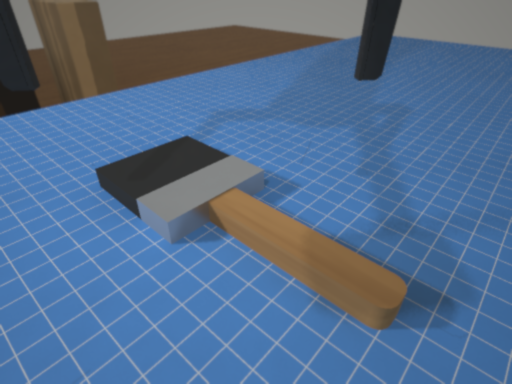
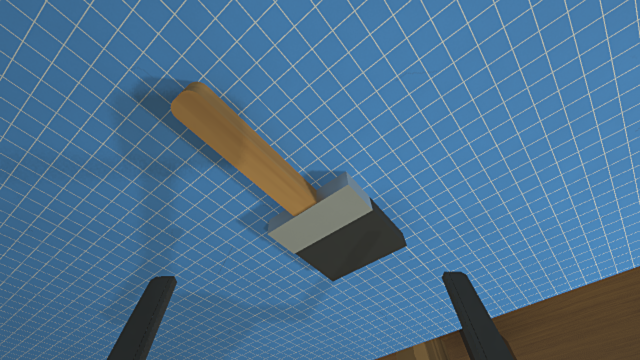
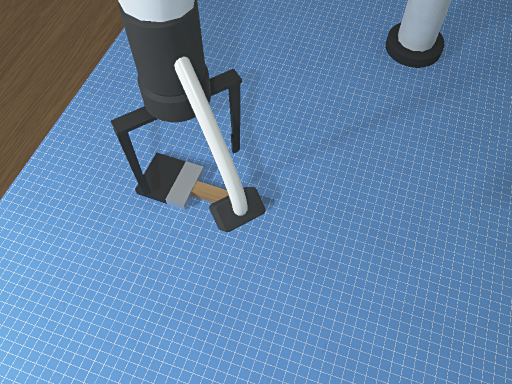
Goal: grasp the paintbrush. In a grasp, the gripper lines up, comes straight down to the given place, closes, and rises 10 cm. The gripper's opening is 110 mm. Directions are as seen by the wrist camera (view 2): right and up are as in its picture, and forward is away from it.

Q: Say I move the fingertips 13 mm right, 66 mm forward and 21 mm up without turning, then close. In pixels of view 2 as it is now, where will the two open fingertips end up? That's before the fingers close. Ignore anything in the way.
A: (248, 209) and (420, 208)

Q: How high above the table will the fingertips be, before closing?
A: 6 mm

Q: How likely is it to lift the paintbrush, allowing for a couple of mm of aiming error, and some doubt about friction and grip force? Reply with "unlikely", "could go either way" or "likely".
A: likely

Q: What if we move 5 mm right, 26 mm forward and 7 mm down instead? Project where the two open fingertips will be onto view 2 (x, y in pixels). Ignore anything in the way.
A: (210, 275) and (430, 272)

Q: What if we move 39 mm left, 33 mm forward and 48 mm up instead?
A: (132, 165) and (343, 164)

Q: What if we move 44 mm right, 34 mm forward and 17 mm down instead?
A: (291, 288) and (497, 285)

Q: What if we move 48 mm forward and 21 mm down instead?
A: (217, 287) and (408, 284)

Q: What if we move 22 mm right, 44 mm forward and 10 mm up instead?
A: (253, 233) and (448, 231)

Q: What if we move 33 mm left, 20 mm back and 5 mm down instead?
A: (51, 311) and (372, 305)

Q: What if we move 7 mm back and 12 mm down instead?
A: (167, 315) and (449, 309)

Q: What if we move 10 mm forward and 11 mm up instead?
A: (187, 245) and (433, 242)
